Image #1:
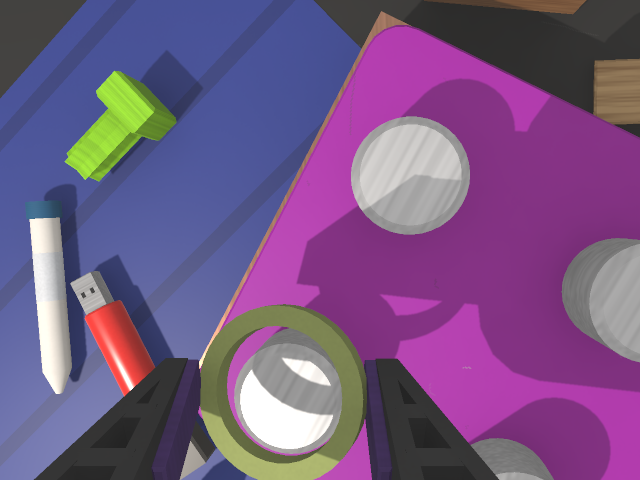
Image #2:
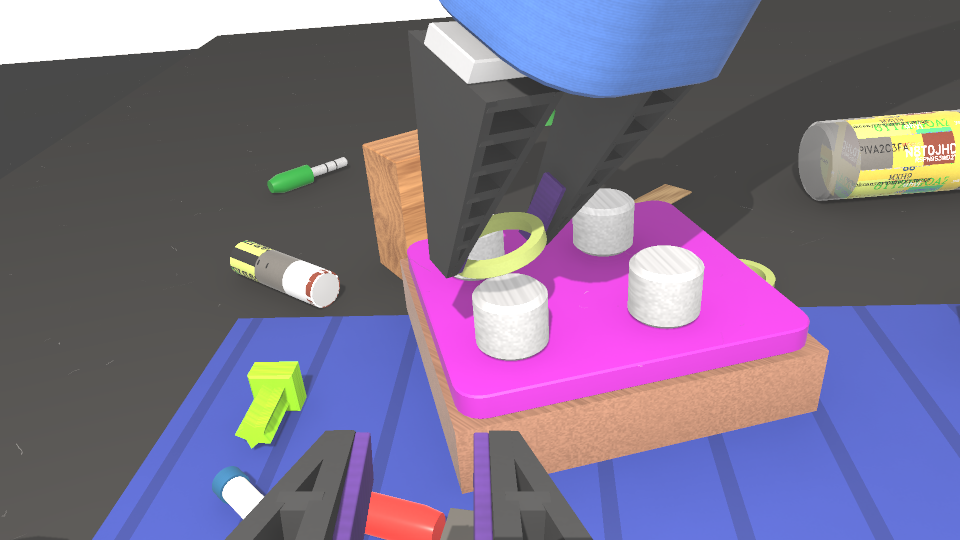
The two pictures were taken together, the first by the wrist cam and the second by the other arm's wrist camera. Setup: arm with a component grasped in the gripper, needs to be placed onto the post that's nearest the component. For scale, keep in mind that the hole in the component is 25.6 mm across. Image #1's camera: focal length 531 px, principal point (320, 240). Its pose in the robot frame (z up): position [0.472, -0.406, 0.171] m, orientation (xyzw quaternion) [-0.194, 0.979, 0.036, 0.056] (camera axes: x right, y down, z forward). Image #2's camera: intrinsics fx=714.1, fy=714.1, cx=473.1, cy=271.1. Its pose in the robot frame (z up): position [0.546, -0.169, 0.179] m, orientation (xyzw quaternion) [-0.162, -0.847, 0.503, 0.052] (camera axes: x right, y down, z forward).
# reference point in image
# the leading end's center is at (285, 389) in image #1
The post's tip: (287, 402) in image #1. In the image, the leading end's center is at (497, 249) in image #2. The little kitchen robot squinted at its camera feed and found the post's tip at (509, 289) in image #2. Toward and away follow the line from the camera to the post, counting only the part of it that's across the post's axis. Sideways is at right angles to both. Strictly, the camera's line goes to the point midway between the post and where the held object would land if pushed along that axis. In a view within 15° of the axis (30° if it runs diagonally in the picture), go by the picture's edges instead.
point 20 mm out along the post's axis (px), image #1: (266, 440)
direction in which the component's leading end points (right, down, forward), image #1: [0.30, 0.06, 0.95]
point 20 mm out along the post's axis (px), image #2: (506, 234)
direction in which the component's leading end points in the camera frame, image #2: [0.27, 0.82, 0.50]
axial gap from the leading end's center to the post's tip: 12 mm
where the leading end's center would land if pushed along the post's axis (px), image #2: (499, 280)
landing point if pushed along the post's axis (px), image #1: (295, 371)
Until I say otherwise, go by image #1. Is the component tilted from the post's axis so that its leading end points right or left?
right
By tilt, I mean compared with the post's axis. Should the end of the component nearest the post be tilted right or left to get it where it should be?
left
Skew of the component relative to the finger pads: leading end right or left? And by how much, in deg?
right, 18 degrees
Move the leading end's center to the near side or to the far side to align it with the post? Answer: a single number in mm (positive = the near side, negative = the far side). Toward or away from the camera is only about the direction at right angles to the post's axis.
-7
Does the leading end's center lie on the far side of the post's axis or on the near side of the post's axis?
near side
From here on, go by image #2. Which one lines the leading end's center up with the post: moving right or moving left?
right
